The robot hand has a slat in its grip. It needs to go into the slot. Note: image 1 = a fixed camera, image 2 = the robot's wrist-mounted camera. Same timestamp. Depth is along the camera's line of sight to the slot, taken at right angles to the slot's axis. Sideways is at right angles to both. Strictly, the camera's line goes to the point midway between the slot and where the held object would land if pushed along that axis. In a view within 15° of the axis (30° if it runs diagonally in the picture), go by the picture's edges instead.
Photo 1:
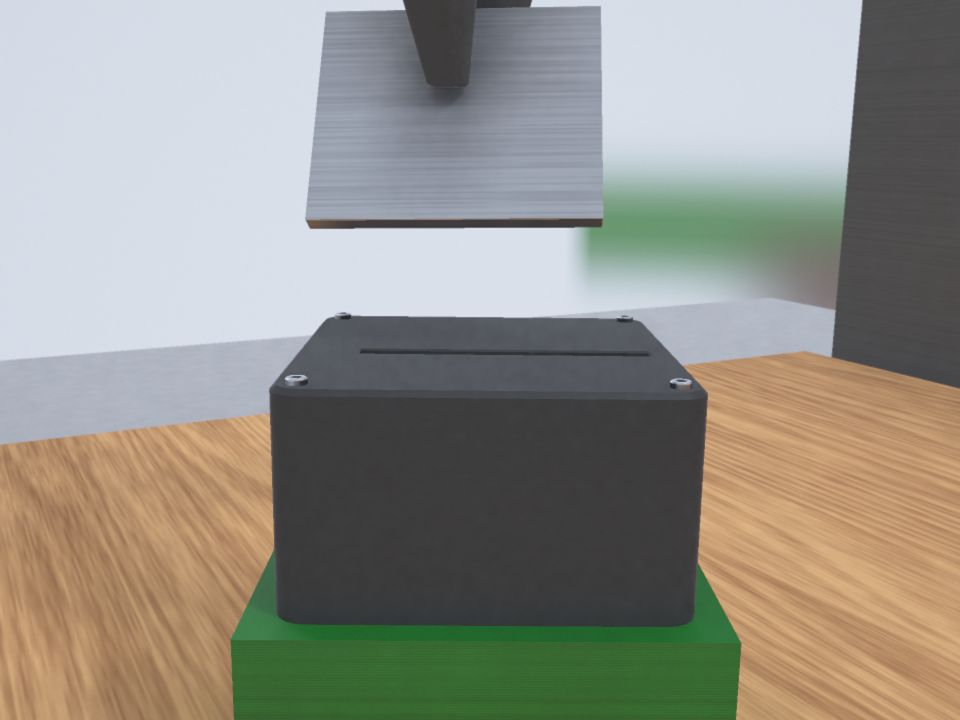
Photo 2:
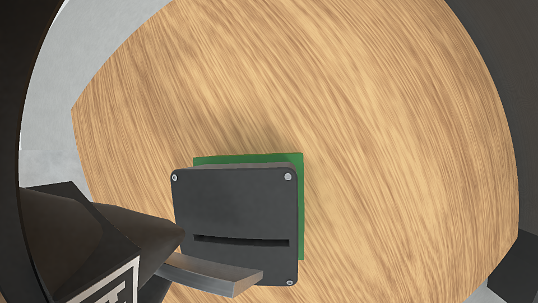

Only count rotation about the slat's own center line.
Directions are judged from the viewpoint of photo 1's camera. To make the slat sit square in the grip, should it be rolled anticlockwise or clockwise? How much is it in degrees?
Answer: Anticlockwise, 23.2°

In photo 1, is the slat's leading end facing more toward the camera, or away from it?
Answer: Toward

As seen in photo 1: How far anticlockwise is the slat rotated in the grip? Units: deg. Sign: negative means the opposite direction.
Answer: -23.2

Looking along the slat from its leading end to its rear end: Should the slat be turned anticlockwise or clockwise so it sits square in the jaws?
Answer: Anticlockwise

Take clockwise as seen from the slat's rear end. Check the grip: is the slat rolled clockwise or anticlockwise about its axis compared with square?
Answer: Anticlockwise
